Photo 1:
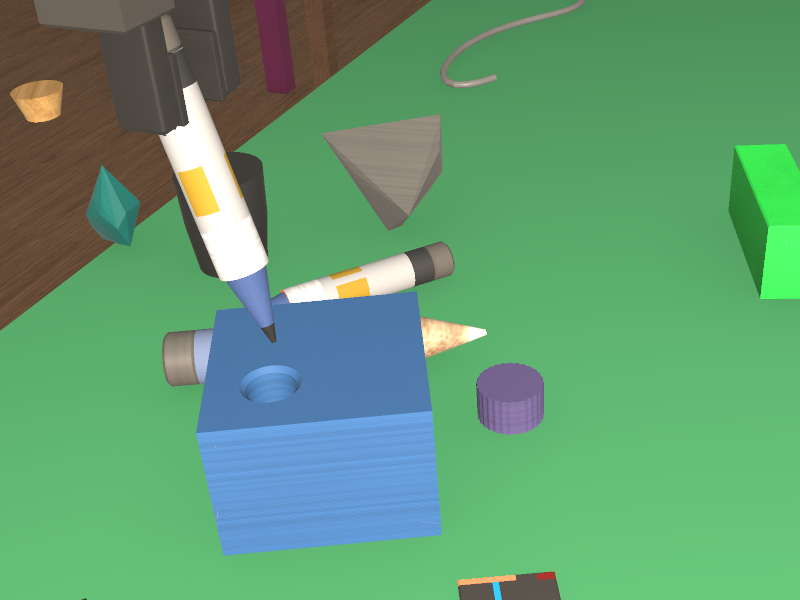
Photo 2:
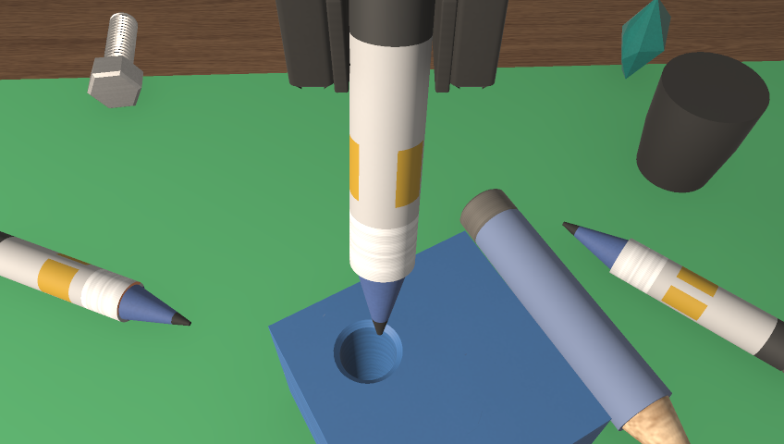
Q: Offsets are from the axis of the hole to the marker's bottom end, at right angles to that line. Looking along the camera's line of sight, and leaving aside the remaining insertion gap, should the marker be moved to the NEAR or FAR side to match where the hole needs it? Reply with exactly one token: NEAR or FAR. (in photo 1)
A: NEAR

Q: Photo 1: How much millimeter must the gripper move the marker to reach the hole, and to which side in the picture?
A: 2.8 mm to the left

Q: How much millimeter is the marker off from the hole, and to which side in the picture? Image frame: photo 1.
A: 2.8 mm to the right

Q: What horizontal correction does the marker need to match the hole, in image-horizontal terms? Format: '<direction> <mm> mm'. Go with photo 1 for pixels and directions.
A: left 2.8 mm

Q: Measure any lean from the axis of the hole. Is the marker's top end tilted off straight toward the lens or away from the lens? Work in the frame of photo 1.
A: Away from the lens, 12 degrees.

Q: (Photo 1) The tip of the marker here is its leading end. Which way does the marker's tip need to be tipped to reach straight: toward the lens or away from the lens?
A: Away from the lens, by 12°.

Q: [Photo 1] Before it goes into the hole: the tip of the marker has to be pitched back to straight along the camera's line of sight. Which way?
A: Away from the lens

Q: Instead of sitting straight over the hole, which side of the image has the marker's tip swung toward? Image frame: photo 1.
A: Right

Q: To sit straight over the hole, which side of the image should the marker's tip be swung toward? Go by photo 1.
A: Left

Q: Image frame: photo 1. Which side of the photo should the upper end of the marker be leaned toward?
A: The right.
